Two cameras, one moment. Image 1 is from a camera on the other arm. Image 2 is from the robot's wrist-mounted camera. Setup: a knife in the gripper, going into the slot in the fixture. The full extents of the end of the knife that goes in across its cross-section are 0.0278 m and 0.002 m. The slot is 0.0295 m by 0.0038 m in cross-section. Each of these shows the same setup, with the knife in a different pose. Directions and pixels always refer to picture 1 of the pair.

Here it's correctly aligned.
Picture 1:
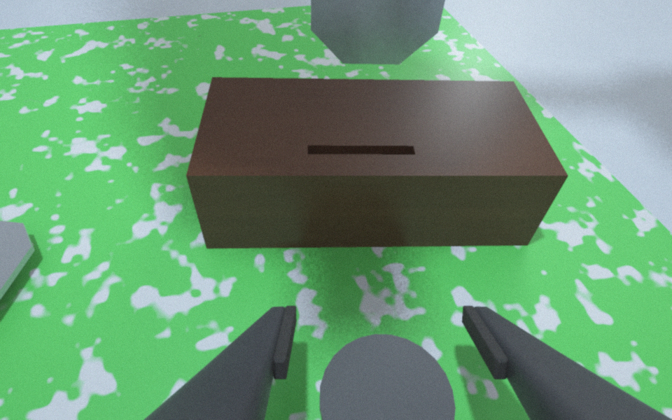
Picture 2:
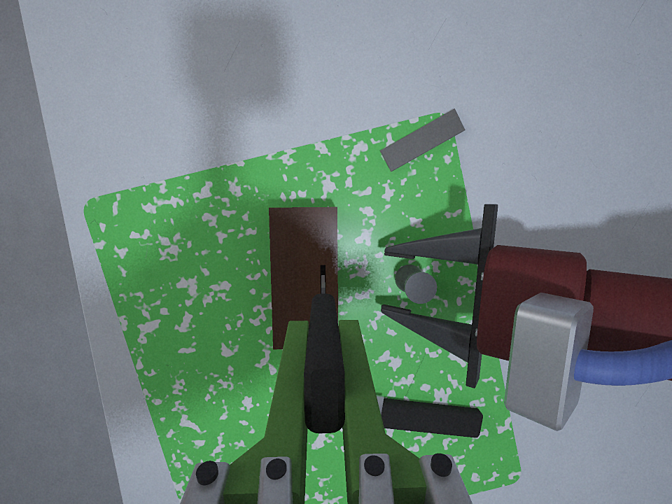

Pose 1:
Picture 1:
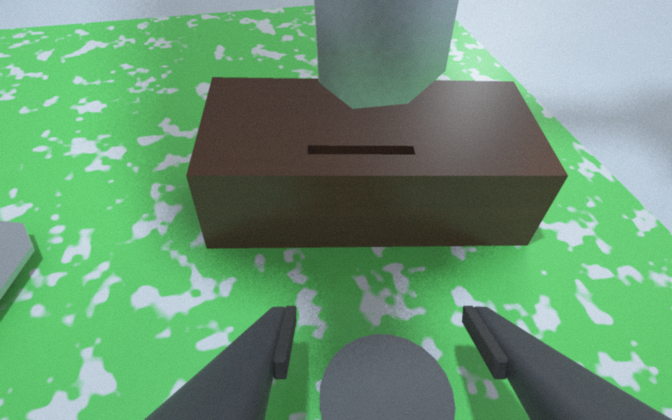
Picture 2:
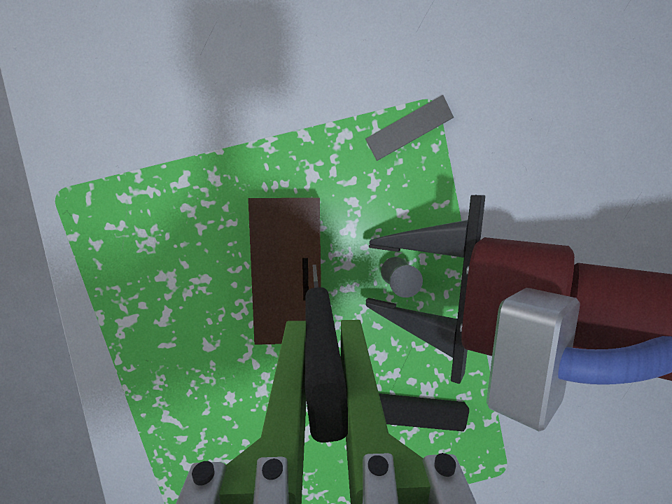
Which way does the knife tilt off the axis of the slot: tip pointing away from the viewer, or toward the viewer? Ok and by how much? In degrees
Away, 2°
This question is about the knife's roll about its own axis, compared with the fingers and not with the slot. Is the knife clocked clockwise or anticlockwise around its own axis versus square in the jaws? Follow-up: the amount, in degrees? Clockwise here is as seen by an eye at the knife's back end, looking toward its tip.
Anticlockwise, 5°
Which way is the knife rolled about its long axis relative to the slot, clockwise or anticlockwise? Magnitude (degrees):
Anticlockwise, 5°

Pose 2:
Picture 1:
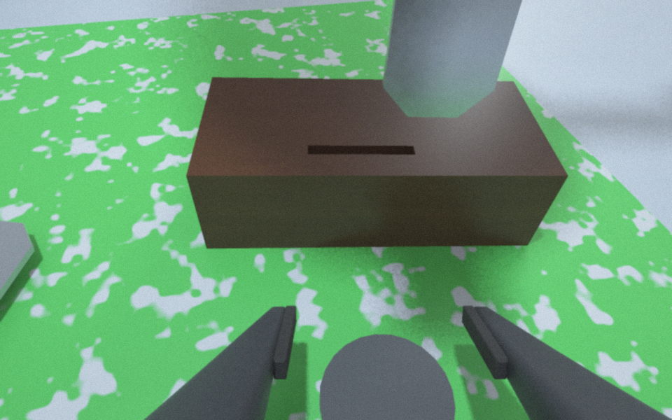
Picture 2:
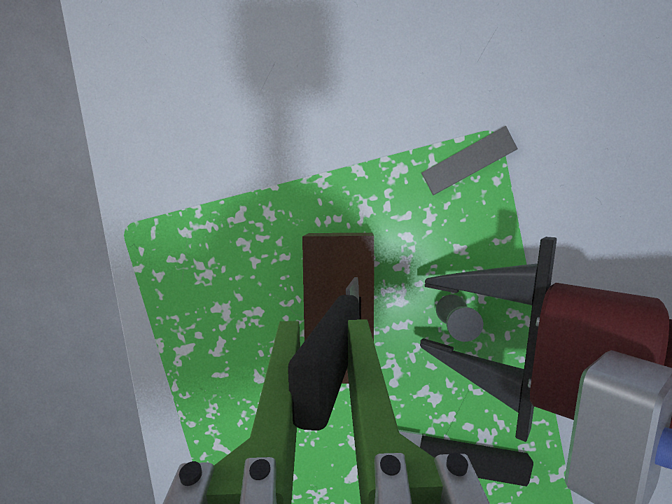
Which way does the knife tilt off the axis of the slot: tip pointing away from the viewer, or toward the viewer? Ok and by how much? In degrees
Toward, 6°
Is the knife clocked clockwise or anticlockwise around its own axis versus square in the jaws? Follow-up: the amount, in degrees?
Anticlockwise, 1°
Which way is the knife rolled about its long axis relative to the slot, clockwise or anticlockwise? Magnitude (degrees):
Anticlockwise, 1°
